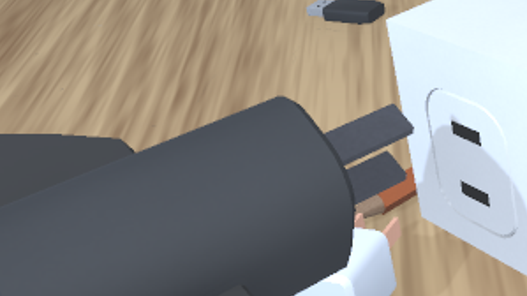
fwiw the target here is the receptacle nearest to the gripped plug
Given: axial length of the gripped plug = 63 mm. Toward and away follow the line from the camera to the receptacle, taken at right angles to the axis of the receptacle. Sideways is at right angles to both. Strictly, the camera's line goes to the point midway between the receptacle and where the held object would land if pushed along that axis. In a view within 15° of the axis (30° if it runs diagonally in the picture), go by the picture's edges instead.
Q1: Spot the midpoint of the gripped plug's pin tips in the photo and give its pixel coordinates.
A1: [401, 141]
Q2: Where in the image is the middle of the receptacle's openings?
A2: [470, 163]
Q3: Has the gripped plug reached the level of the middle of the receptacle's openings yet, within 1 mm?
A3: No
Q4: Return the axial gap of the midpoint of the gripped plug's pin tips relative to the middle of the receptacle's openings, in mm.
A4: 9.6 mm
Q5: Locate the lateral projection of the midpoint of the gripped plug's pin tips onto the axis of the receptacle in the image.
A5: [428, 188]
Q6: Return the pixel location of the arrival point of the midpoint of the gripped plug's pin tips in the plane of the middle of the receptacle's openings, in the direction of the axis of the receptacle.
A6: [444, 118]
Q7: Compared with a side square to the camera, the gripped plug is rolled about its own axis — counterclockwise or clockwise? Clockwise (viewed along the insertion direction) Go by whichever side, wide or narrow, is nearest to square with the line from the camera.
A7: Counterclockwise
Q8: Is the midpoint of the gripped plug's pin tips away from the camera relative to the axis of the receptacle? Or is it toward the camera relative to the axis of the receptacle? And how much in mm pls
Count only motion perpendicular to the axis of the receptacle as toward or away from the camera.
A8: Away, 0.5 mm
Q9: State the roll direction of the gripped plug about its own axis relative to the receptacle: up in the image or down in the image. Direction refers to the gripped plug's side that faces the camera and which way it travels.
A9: Down
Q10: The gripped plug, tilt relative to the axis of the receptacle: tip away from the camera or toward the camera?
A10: Toward
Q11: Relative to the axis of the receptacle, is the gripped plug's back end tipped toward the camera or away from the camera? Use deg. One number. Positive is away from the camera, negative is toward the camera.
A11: 4
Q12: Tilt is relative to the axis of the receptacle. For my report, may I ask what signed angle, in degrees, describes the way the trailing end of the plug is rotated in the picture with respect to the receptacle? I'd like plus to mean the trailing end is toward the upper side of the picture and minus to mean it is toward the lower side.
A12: +3°
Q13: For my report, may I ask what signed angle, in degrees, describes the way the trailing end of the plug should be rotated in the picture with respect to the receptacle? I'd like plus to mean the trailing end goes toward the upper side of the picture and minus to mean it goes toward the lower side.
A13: -3°
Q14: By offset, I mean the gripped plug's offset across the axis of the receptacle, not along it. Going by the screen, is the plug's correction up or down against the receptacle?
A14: The correction is down on the screen.
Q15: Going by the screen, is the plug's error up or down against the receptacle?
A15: The error is up on the screen.
